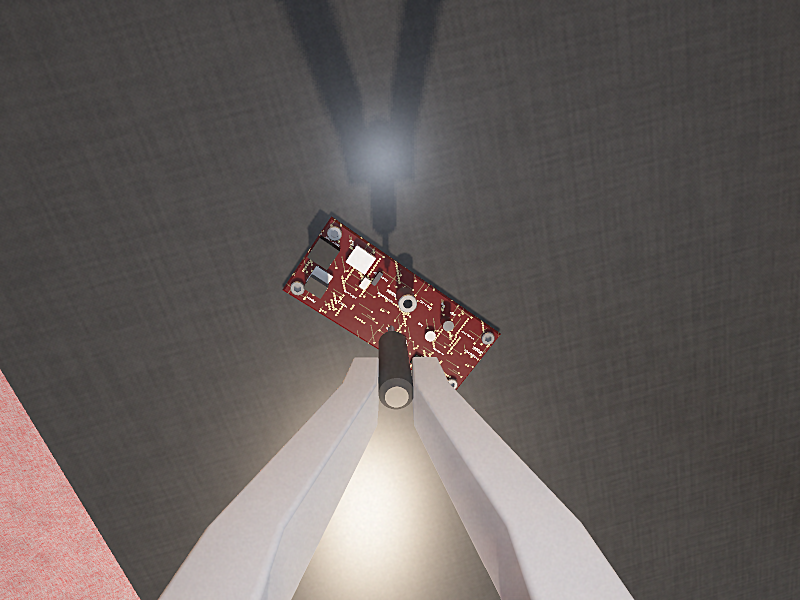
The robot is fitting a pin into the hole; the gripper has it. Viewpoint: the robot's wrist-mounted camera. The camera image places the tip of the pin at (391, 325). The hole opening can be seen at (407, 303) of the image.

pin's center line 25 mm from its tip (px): (392, 348)
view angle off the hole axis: 18 deg
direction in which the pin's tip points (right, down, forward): [-0.06, -0.32, 0.94]
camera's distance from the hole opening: 20.0 cm
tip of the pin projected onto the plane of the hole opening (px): (389, 320)

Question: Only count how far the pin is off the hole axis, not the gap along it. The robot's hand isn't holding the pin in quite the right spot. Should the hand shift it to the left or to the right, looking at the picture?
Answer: It should shift it to the right.

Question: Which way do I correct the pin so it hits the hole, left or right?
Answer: right

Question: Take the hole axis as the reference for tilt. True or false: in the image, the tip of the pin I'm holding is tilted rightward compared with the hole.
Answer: True

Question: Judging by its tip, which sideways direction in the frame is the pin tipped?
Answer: Right

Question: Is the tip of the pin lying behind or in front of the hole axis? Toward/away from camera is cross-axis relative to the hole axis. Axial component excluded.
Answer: behind

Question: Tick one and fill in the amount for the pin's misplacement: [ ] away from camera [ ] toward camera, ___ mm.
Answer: Away from camera, 5 mm
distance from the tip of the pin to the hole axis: 0.012 m
